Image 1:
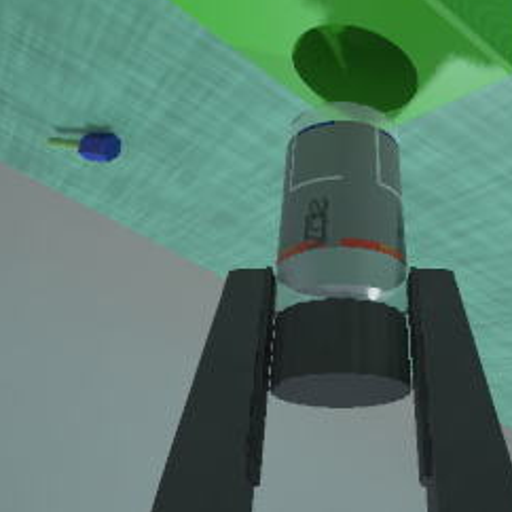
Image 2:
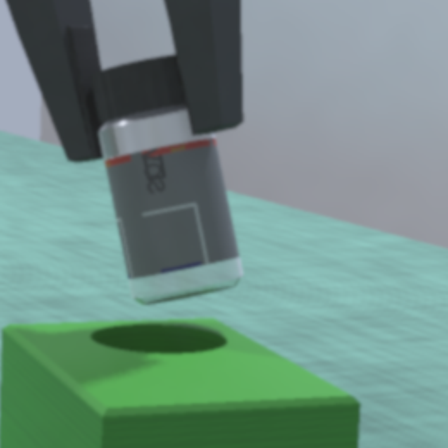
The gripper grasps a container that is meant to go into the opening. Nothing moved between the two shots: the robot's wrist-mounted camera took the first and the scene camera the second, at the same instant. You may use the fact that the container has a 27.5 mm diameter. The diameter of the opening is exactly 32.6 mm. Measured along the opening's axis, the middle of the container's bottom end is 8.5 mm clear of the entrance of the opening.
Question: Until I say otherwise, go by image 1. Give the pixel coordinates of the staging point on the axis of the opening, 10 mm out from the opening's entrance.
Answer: [342, 103]
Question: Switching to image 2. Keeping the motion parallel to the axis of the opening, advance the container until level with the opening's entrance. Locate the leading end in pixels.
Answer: [188, 329]
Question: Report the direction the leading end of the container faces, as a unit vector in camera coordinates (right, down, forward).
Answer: [0.20, 0.98, -0.02]
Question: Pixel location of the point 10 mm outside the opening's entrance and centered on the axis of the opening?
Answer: [160, 296]
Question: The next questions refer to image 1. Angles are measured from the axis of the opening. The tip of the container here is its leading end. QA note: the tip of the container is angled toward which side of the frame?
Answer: Left
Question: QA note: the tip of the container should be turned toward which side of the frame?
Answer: Right
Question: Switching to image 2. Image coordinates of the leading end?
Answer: [189, 295]
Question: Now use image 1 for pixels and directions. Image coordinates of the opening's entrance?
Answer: [353, 71]
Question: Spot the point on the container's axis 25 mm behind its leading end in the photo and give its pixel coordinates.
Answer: [342, 224]
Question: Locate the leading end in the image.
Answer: [343, 129]
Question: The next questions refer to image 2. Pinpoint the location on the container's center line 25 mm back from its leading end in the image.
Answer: [168, 194]
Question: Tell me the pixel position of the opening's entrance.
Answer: [158, 338]
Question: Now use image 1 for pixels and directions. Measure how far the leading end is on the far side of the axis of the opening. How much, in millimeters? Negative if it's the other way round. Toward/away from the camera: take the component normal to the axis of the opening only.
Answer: 13
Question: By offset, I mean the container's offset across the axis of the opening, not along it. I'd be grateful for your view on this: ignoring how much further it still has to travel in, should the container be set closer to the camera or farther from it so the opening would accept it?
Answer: closer
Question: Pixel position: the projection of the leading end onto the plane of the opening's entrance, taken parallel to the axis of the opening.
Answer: [352, 103]
